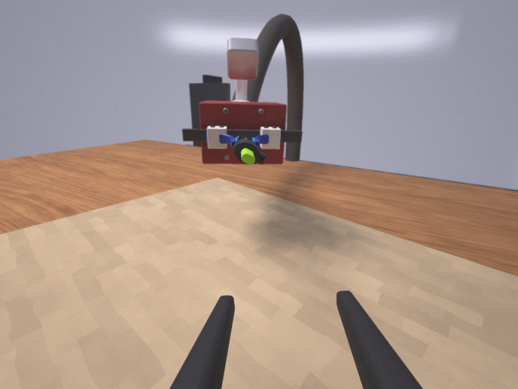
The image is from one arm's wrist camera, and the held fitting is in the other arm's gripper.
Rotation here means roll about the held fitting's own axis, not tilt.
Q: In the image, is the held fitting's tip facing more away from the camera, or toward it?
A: Toward
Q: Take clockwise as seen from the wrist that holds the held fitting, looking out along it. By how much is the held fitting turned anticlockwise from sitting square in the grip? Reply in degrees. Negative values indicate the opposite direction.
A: 26.6
